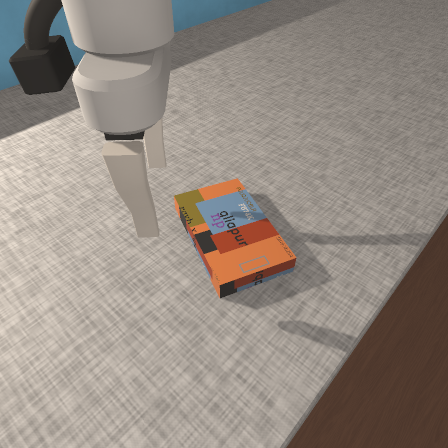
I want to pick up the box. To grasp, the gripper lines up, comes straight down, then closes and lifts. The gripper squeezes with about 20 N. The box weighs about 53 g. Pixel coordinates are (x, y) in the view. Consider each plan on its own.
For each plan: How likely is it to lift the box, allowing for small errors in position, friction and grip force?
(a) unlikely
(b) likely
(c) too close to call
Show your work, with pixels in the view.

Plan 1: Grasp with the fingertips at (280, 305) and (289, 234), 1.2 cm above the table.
Way in: clear.
The fingers overlap it by 0.9 cm from their tips.
They meet a corner or a slope.
That's too steep for friction to hold.
Answer: a

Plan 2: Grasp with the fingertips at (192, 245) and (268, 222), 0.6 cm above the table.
Way in: clear.
The fingers overlap it by 1.5 cm from their tips.
Width at the pads: 7.7 cm
Once gripped, the pads press on it head-on.
Weight: about 53 g
Center of mass: (229, 231), 0.0 cm horizontally from the middle of where it's gripped
The pads can hold that.
Answer: b

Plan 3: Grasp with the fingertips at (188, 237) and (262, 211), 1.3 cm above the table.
Way in: clear.
The fingers overlap it by 0.8 cm from their tips.
Width at the pads: 7.8 cm
Once gripped, the pads press on it head-on.
Weight: about 53 g
Center of mass: (229, 231), 0.8 cm horizontally from the middle of where it's gripped
The pads can hold that.
Answer: b

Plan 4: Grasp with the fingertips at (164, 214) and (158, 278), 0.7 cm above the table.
Way in: clear.
Between the pads: nothing. They close 0.8 cm to the side of it.
Answer: a

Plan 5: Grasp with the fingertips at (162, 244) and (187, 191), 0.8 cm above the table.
Way in: clear.
The fingers overlap it by 1.3 cm from their tips.
They meet a corner or a slope.
That's too steep for friction to hold.
Answer: a

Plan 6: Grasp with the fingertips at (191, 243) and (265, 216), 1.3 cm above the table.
Way in: clear.
The fingers overlap it by 0.8 cm from their tips.
Width at the pads: 7.8 cm
Once gripped, the pads press on it head-on.
Weight: about 53 g
Center of mass: (229, 231), 0.0 cm horizontally from the middle of where it's gripped
The pads can hold that.
Answer: b

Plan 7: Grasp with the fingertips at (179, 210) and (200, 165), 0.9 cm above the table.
Way in: a finger hits the box at (177, 202).
Answer: a

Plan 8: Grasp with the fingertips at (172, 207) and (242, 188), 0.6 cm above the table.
Way in: clear.
The fingers overlap it by 1.5 cm from their tips.
Width at the pads: 7.7 cm
Once gripped, the pads press on it head-on.
Weight: about 53 g
Center of mass: (229, 231), 6.2 cm horizontally from the middle of where it's gripped
The pads can hold that.
Answer: b
